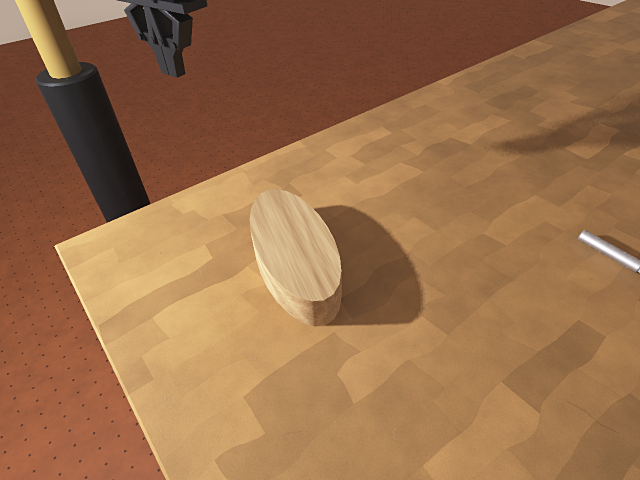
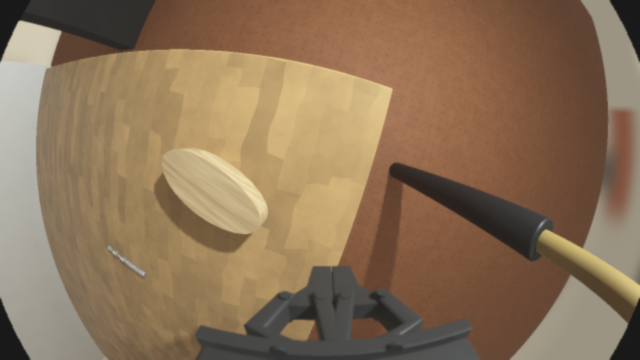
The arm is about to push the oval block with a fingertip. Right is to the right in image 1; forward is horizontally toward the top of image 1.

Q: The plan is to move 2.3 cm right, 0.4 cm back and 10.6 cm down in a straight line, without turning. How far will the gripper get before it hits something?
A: All the way
